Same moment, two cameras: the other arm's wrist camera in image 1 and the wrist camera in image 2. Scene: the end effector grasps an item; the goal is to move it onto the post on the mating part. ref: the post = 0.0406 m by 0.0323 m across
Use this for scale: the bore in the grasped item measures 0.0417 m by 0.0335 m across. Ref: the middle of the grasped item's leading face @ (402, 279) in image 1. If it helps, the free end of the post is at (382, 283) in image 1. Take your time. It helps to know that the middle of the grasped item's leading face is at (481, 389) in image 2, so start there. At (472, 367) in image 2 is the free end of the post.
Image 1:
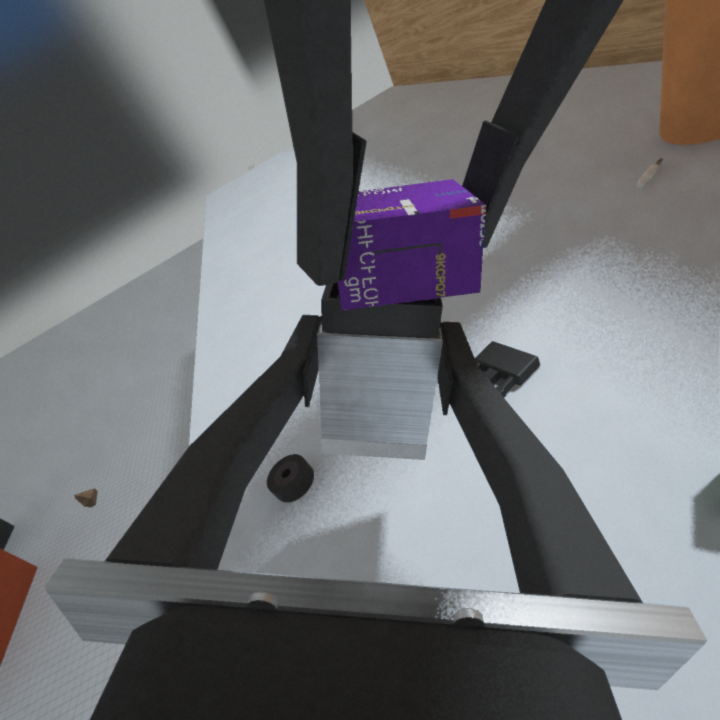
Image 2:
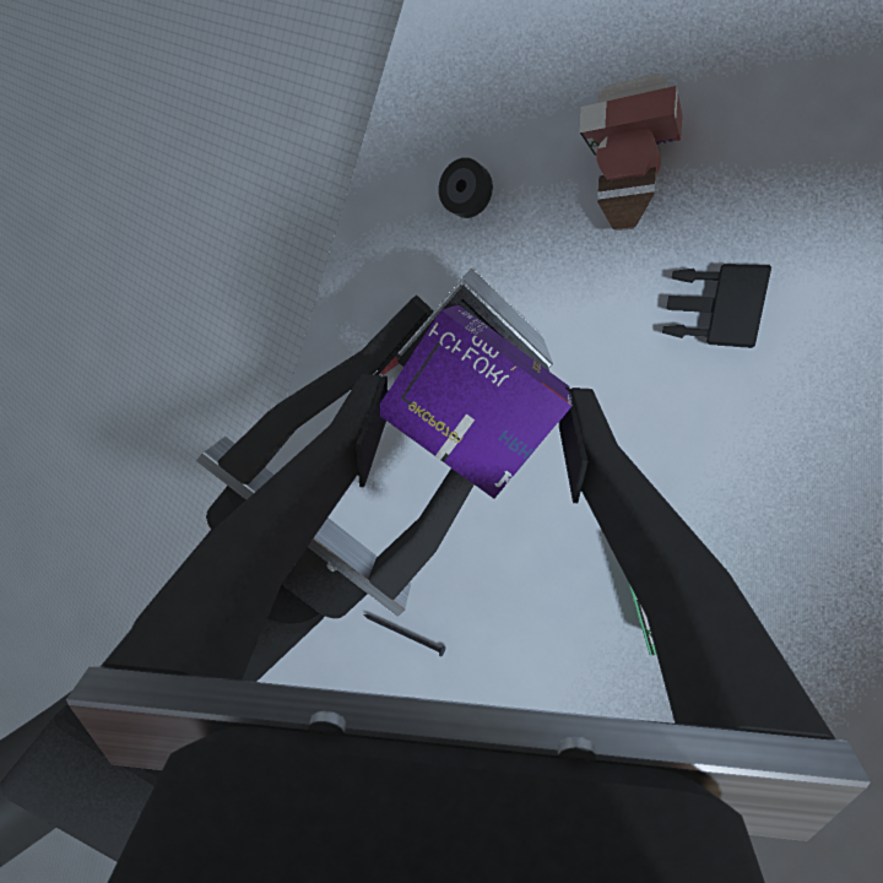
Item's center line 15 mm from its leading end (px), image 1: (400, 237)
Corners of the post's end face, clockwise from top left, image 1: (332, 264), (435, 268), (442, 306), (320, 300)
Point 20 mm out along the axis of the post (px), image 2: (469, 383)
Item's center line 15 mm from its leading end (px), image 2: (475, 399)
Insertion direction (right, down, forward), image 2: [0.11, -0.38, 0.92]
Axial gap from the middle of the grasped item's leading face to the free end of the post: 0.003 m
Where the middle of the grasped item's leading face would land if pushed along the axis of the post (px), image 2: (482, 386)
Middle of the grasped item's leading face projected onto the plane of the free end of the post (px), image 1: (401, 287)
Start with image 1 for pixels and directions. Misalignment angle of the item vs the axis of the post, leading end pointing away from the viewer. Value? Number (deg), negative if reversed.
0.8
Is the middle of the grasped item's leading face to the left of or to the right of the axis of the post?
Right
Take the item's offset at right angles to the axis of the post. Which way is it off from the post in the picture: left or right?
Right
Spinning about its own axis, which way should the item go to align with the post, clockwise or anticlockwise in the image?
It should go clockwise.
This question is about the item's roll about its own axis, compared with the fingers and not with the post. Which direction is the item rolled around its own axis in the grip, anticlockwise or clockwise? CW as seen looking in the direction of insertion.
Clockwise
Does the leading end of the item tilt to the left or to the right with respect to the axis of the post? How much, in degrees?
7.1 degrees right
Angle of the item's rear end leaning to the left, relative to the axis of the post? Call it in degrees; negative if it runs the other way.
7.1
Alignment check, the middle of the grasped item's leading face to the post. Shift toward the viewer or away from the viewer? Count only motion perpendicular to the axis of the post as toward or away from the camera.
Away
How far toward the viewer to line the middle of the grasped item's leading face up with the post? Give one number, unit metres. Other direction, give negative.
-0.003
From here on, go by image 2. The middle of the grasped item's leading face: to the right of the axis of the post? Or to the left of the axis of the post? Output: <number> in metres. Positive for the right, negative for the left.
0.004
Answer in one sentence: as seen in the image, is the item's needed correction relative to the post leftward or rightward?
Its needed correction is leftward.
